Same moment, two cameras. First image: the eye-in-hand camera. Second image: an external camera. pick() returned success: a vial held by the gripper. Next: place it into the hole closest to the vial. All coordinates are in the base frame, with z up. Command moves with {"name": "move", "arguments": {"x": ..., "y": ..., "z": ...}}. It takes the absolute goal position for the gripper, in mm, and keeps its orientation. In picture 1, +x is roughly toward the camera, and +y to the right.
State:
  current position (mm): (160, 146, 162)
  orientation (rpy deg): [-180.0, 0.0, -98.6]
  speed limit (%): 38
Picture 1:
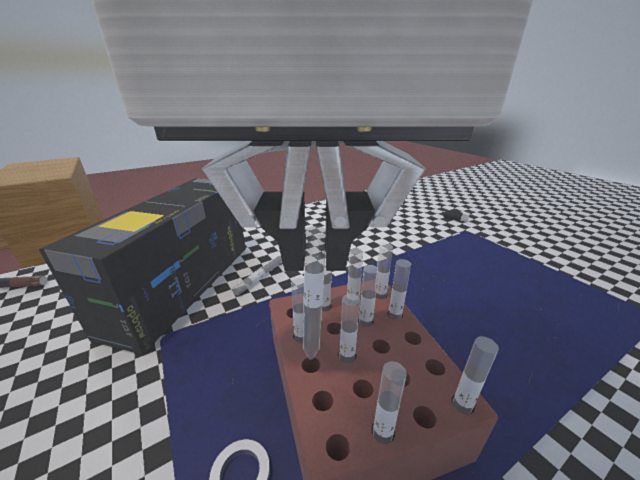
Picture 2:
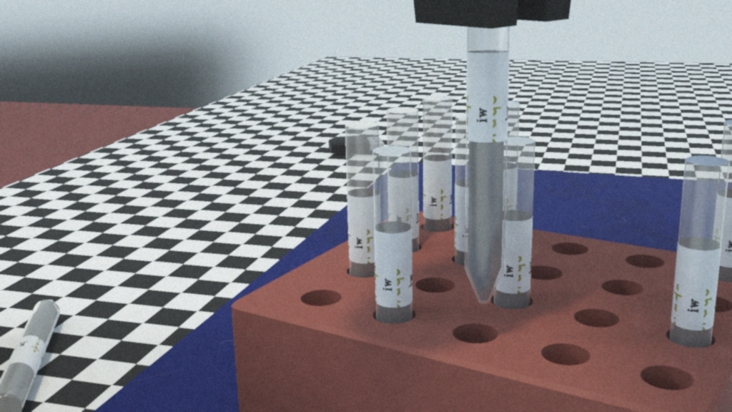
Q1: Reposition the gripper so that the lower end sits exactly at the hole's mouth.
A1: {"name": "move", "arguments": {"x": 157, "y": 146, "z": 153}}
